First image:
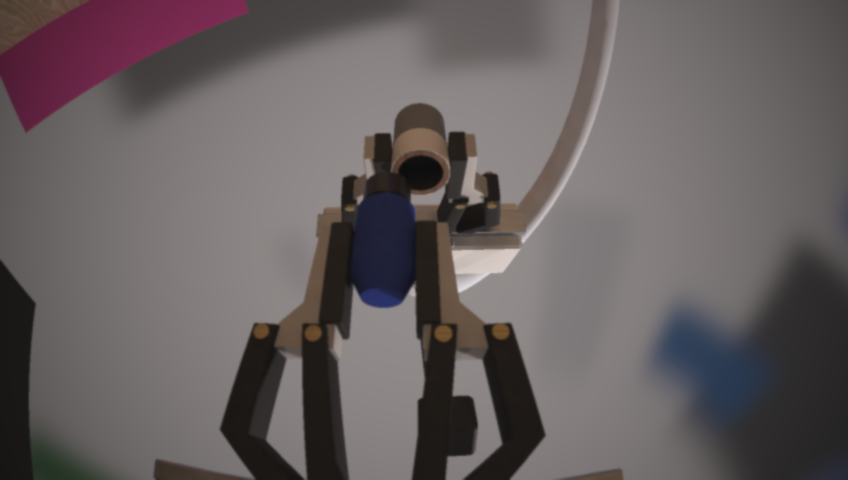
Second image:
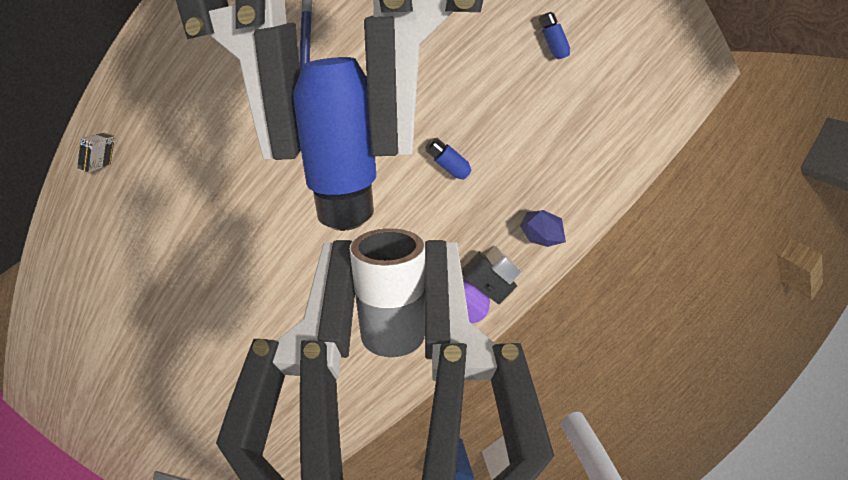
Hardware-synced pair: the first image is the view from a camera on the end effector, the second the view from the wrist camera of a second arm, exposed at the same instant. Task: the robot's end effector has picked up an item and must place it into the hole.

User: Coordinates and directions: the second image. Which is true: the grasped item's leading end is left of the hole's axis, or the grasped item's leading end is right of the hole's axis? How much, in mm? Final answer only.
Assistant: left, 11.7 mm
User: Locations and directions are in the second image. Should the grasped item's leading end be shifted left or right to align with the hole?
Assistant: right
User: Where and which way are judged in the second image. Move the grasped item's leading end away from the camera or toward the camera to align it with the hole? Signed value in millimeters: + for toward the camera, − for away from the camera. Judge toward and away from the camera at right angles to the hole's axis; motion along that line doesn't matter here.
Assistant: 3.8
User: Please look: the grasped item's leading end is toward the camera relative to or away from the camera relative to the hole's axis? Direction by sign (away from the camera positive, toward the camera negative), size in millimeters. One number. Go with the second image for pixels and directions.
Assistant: 3.8
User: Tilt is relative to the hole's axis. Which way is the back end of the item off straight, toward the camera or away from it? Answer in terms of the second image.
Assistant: Toward the camera, by 6°.
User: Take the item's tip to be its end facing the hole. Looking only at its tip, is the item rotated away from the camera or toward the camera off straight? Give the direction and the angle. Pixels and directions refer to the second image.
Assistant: Away from the camera, 6°
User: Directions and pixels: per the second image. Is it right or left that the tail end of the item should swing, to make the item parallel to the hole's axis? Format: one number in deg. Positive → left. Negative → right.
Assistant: -1
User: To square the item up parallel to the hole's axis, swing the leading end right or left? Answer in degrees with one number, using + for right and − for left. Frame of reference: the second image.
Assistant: -1
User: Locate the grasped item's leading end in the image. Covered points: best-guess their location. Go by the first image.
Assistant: (387, 183)
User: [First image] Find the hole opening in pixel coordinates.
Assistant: (420, 173)
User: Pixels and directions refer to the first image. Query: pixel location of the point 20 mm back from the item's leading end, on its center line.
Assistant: (385, 226)
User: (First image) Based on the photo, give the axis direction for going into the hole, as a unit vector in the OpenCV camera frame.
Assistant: [-0.02, -0.74, 0.67]
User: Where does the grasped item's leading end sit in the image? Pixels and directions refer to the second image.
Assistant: (346, 219)
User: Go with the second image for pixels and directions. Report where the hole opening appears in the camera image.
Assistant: (387, 245)
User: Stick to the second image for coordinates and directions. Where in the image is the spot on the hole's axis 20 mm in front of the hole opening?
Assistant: (384, 183)
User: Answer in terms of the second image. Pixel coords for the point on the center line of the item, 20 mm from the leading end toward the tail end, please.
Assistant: (338, 158)
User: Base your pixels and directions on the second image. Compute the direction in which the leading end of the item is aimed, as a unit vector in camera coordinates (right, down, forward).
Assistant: [0.00, 0.82, 0.58]
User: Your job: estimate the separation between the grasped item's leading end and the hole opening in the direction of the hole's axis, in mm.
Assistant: 7.8 mm
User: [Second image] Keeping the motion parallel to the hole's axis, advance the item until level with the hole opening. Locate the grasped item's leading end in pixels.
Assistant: (348, 242)
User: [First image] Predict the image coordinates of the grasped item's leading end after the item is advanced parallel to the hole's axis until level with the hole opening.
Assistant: (388, 170)
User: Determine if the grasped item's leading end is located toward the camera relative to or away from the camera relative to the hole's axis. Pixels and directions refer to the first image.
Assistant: toward
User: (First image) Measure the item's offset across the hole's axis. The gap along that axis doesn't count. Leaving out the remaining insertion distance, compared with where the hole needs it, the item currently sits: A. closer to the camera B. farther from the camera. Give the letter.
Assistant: A
